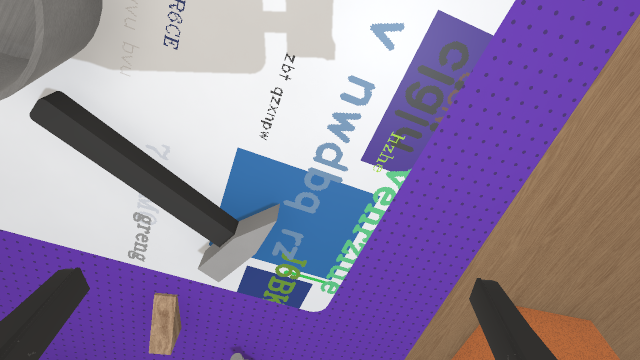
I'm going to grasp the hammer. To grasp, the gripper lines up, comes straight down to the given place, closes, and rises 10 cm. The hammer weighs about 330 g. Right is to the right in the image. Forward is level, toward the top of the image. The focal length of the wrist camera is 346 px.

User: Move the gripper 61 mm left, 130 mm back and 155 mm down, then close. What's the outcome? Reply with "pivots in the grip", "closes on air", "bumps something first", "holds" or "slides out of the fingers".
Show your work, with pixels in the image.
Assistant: Open fingertips: (176, 244) and (298, 247)
Their height above the table: 20 mm
Way in: clear.
The fingers overlap it by 3 mm from their tips.
Width at the pads: 35 mm
Once gripped, the pads press on it about 10° from head-on.
Weight: about 330 g
Center of mass: (228, 239), 14 mm horizontally from the middle of where it's gripped
The pads can hold that.
Answer: holds

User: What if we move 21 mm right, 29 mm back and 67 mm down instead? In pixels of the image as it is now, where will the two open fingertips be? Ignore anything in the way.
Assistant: (234, 213) and (452, 219)

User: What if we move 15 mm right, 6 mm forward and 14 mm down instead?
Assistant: (159, 226) and (511, 235)
